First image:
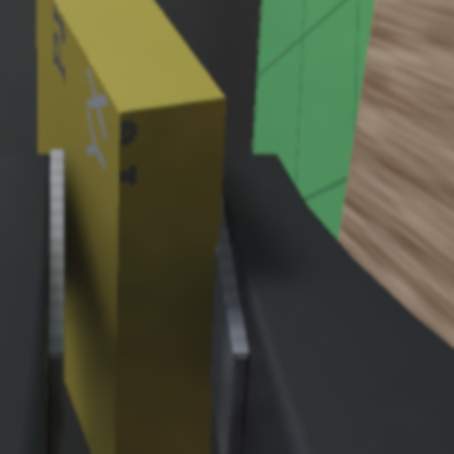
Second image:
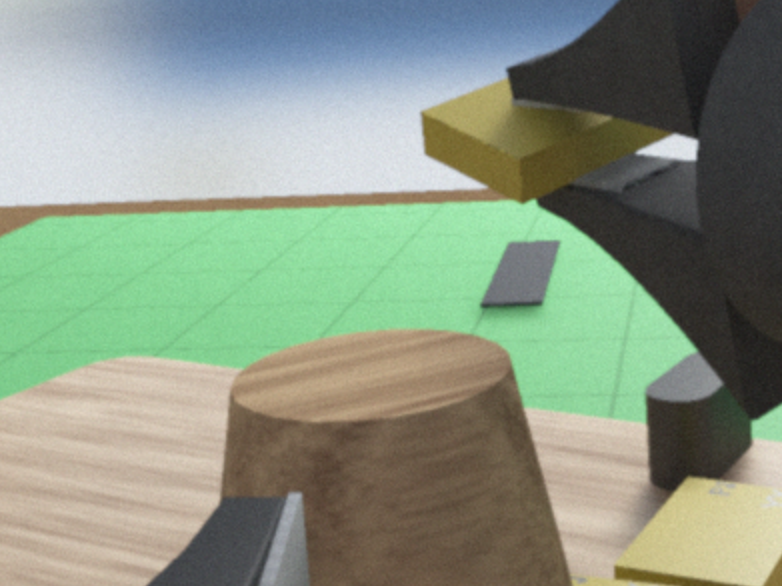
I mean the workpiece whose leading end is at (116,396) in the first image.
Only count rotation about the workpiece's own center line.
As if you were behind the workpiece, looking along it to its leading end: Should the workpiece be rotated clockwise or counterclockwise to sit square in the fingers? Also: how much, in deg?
clockwise, 14.9°
